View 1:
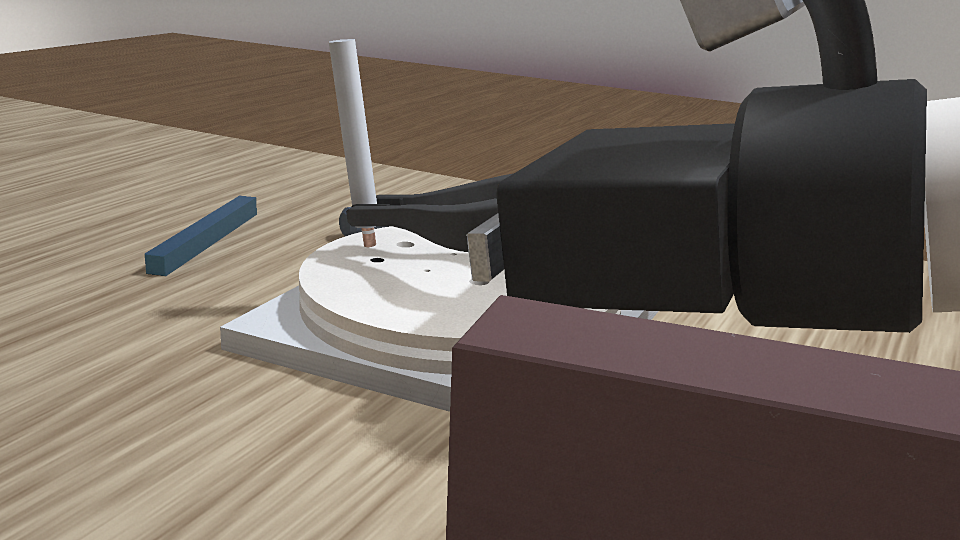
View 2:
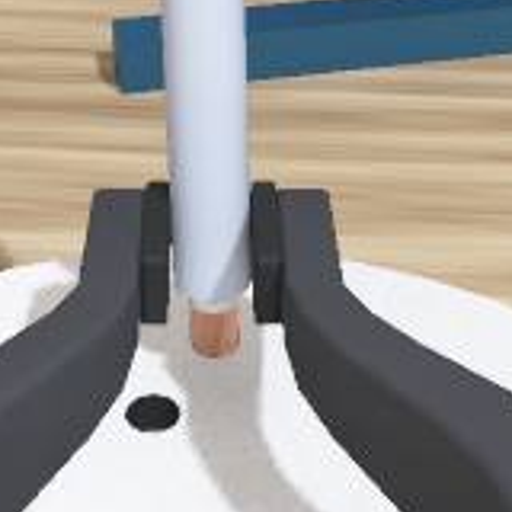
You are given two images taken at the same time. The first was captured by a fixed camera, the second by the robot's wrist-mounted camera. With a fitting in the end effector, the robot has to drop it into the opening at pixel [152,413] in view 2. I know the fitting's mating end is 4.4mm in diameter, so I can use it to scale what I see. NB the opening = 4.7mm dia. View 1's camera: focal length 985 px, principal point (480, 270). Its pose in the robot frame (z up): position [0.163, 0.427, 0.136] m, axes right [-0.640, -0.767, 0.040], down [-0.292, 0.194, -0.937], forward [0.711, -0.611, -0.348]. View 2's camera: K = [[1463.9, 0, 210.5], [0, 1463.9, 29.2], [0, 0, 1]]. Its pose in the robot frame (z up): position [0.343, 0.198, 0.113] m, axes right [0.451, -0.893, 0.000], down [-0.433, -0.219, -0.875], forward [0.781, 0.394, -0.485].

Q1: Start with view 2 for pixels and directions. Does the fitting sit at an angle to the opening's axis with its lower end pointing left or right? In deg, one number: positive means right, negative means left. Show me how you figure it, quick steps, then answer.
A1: Lower end at (215, 345)
30 mm back along its center line: (204, 41)
If it were straight, that would be at (216, 62)
The difference has a component of 10.5 px left
At about 12.07 px/mm, that's 10.5 / 12.07 = 0.9 mm
Its rear end leans asin(0.9 / 30) = 2° that way, so its lower end points right
So: 2
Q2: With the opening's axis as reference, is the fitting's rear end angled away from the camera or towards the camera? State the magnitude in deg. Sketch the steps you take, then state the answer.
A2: If it were straight, the fitting would be seen about 49° from end-on
It's seen about 57° from end-on
Its rear end leans 57 - 49 = 8° away from the camera, so its lower end points towards the camera
So: Away, 8°
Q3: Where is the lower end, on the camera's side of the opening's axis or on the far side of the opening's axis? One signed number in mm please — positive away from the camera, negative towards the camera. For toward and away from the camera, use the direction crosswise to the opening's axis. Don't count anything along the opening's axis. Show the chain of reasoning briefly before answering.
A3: View 2: lower end at (215, 345), opening at (152, 413)
View 1: lower end at (370, 245), opening at (377, 260)
Let g be the gap along the axis, d the offset away from view 2's camera, and s the offset to the right in view 2
s ≈ 5.7 mm
In view 2 it looks 5.8 mm out along the axis: 0.72 g + 0.69 d - 0.02 s = 5.8
In view 1 it looks -2.5 mm across the axis (right is positive): -0.89 d + 0.46 s = -2.5
Solving: g = 2.7 mm, d = 5.8 mm
So: 5.8
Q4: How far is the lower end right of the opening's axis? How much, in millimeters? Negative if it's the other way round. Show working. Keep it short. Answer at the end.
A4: Lower end at (215, 345), opening at (152, 413)
Gap along the axis ≈ 2.7 mm
Pushed straight in, it lands at (215, 367)
Its miss has a component of 63.3 px right
Scale that way ≈ 11.03 px/mm
Offset = 63.3 / 11.03 = 5.7 mm
So: 5.7
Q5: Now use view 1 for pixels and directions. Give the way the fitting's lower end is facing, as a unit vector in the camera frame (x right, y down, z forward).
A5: [0.10, 0.94, 0.32]
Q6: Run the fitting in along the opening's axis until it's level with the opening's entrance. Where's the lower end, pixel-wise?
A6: (370, 252)
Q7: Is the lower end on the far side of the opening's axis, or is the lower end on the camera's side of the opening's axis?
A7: Far side
